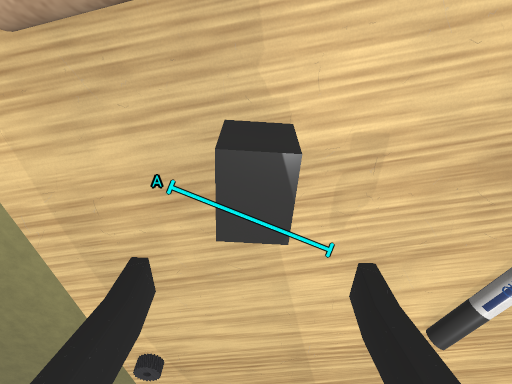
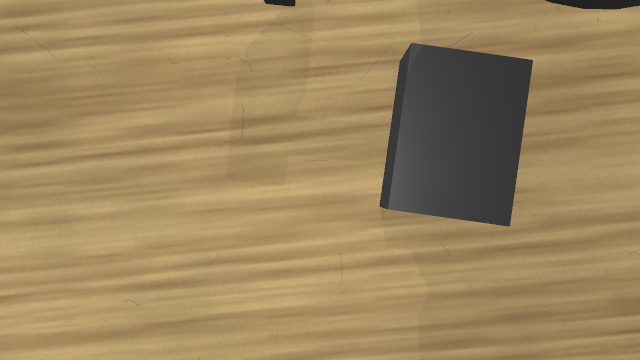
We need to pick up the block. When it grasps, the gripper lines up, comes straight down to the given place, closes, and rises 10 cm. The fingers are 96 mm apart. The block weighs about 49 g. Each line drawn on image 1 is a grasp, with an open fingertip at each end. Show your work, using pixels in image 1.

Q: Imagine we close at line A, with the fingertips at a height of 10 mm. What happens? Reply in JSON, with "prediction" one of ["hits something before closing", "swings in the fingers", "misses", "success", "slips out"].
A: Open fingertips: [170, 187] and [329, 250]
Way in: clear.
The fingers overlap it by 26 mm from their tips.
They meet a corner or a slope.
That's too steep for friction to hold.
Answer: {"prediction": "slips out"}
